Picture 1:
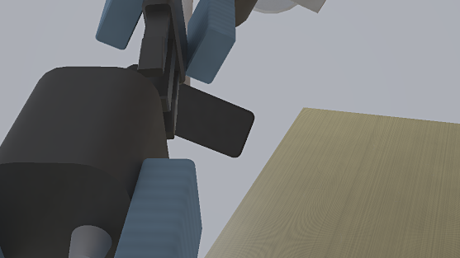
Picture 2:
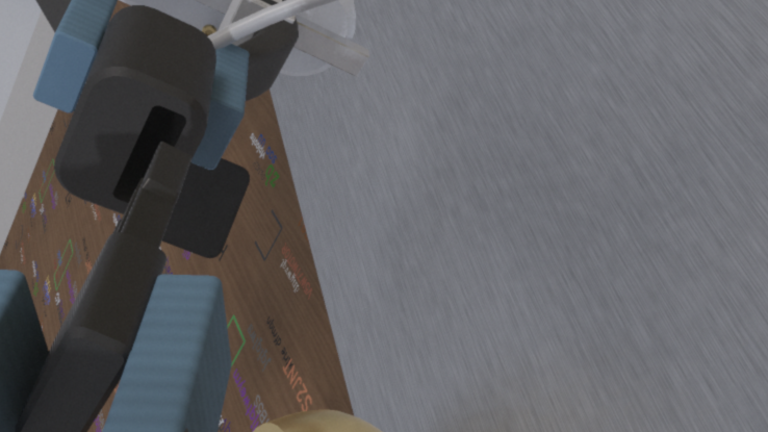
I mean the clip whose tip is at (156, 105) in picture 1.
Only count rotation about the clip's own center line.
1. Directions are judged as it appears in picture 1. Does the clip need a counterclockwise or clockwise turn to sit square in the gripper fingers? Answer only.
clockwise
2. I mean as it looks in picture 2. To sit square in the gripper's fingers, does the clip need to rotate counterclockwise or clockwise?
counterclockwise
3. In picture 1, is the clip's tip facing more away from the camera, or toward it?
toward
